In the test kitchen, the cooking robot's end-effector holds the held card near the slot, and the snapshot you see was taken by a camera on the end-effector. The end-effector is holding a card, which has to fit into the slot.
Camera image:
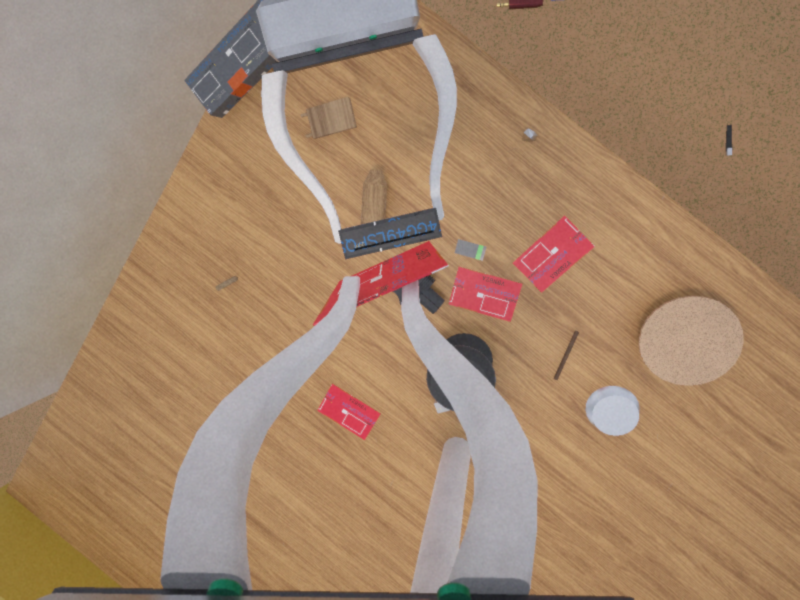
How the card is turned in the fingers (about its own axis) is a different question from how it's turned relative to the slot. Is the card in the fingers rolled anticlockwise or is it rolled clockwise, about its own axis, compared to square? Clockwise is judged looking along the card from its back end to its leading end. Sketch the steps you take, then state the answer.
Across its leading end, its midline runs from [341, 280] to [426, 242]
Square in the fingers, that would run from [337, 260] to [430, 262]
So it's rolled about 26° anticlockwise
Final answer: Anticlockwise
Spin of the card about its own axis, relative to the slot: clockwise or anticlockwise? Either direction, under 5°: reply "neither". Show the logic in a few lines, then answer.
Across its leading end, its midline runs from [341, 280] to [426, 242]
Matched to the slot, that would run from [338, 272] to [429, 251]
So it's rolled about 11° anticlockwise
Final answer: Anticlockwise
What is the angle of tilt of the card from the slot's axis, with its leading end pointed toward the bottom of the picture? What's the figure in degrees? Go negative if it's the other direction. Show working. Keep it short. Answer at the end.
Leading end at [384, 261]
50 mm back along its center line: [382, 277]
If it were straight, that would be at [382, 274]
The difference has a component of 4.0 px toward the bottom of the picture
At about 2.25 px/mm, that's 4.0 / 2.25 = 1.8 mm
Its back end leans asin(1.8 / 50) = 2° that way, so its leading end points toward the top of the picture
Final answer: -2
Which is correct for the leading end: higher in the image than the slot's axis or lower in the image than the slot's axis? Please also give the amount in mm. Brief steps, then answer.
Leading end at [384, 261], slot at [393, 240]
Gap along the axis ≈ 58.0 mm
Pushed straight in, it lands at [385, 252]
Its miss has a component of 12.0 px toward the bottom of the picture
Scale that way ≈ 1.49 px/mm
Offset = 12.0 / 1.49 = 8.1 mm
Final answer: 8.1 mm lower
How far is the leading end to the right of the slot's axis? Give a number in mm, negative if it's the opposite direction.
-5.5
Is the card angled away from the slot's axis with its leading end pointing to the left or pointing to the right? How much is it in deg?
0°
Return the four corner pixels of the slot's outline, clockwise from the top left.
[355, 248], [431, 230], [432, 232], [355, 250]
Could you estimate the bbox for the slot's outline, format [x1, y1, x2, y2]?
[355, 230, 432, 250]
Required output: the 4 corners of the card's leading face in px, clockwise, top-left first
[341, 280], [426, 241], [427, 243], [342, 281]
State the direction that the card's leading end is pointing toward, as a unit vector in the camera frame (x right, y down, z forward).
[-0.03, -0.21, 0.98]
